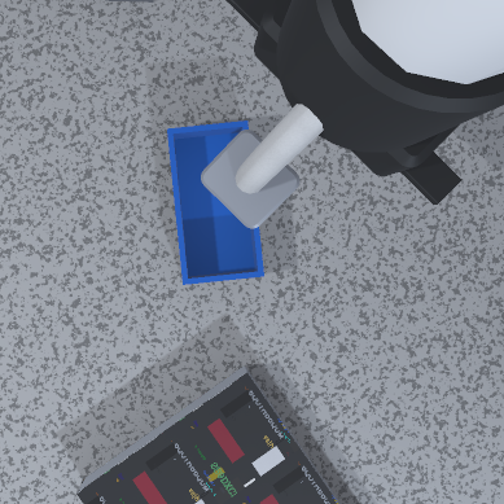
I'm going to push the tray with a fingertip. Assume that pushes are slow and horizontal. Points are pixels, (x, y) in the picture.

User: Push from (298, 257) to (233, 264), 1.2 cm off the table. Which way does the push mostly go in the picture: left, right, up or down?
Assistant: left

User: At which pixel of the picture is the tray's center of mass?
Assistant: (214, 203)

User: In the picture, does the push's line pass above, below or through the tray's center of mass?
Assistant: Below it

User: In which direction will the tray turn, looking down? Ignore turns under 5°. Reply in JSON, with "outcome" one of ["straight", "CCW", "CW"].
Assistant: {"outcome": "CW"}
